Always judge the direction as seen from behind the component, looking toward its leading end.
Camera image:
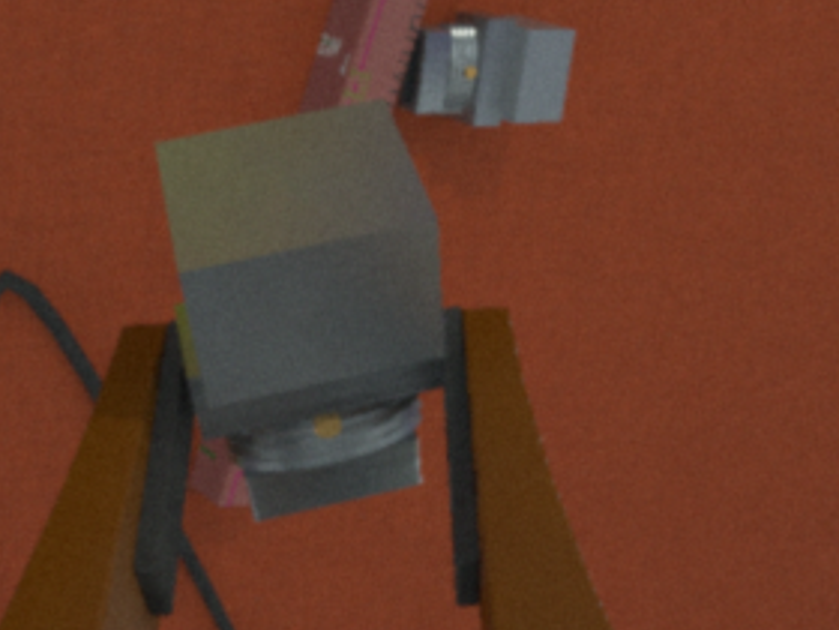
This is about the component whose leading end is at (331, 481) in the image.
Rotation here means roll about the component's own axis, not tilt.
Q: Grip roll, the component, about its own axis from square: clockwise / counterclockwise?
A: counterclockwise
